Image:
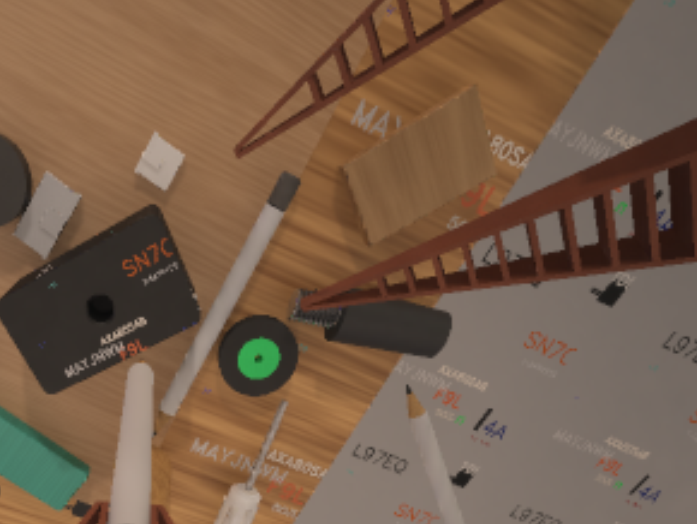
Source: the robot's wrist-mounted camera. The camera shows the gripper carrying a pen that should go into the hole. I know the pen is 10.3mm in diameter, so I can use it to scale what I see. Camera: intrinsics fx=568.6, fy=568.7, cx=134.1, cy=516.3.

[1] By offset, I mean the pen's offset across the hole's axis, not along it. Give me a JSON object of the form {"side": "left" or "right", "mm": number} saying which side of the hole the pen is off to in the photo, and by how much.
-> {"side": "right", "mm": 19.4}
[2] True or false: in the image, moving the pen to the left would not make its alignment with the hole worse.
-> True
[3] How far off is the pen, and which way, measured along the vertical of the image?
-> 14.5 mm toward the bottom
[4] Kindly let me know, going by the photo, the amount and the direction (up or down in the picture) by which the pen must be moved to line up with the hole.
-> Up, 14.5 mm
